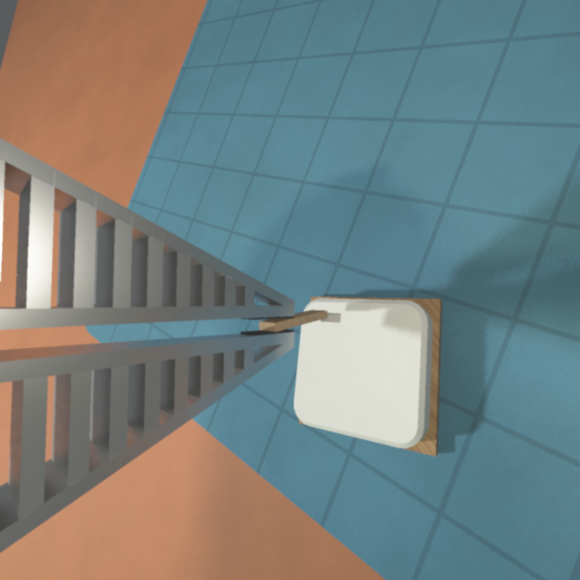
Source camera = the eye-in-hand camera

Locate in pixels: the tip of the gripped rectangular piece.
(319, 313)
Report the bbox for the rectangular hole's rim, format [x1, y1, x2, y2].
[320, 312, 341, 322]
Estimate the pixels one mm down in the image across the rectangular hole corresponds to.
2.6
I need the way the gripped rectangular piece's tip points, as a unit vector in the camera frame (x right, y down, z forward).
[0.68, -0.09, 0.73]
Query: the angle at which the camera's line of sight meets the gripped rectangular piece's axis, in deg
40°
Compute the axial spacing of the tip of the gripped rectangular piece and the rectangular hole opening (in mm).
9.8 mm
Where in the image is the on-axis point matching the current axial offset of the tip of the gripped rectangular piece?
(319, 314)
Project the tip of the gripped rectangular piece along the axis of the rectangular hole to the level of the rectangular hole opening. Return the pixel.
(330, 317)
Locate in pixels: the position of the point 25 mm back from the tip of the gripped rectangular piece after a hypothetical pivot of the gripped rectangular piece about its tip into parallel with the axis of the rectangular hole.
(283, 302)
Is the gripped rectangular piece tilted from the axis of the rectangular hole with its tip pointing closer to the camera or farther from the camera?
Closer
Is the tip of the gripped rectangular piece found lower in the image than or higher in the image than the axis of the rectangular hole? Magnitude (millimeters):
Higher, 0.1 mm
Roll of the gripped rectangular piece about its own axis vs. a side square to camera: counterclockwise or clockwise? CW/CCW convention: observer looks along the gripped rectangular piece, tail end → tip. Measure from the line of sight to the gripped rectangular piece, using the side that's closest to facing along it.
Clockwise
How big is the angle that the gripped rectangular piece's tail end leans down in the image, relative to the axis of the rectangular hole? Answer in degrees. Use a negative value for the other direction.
19
